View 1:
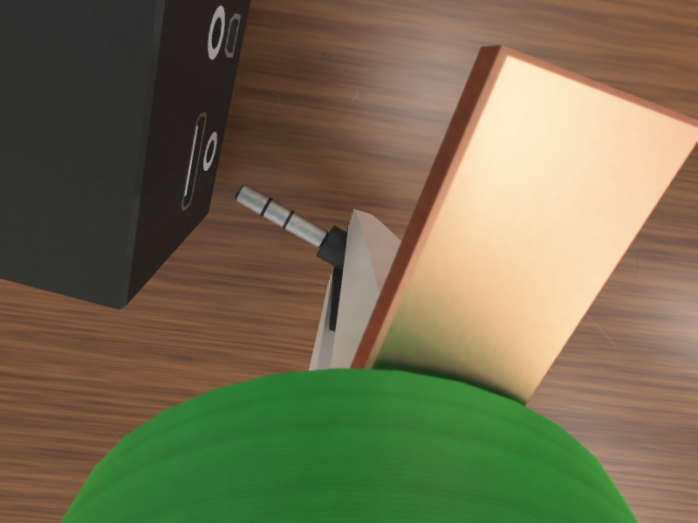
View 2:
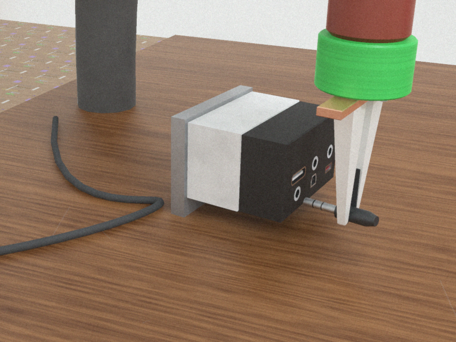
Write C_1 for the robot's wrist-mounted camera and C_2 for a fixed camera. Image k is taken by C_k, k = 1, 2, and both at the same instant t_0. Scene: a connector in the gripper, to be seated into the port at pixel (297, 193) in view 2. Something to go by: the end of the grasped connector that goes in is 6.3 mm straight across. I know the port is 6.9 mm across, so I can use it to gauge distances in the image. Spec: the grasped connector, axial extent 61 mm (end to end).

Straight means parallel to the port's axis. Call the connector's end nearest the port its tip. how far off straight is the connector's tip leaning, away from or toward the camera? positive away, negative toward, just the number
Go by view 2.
+13°

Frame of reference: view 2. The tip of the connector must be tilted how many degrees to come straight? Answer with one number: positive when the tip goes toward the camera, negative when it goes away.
+13°

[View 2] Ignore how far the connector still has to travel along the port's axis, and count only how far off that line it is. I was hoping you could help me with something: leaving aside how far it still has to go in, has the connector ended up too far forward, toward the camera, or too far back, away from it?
forward

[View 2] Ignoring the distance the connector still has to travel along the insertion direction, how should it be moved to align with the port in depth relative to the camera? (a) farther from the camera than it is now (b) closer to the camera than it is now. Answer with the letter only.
a

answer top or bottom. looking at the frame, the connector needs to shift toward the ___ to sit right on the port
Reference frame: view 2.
top

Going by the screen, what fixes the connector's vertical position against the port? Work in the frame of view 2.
Bring it higher
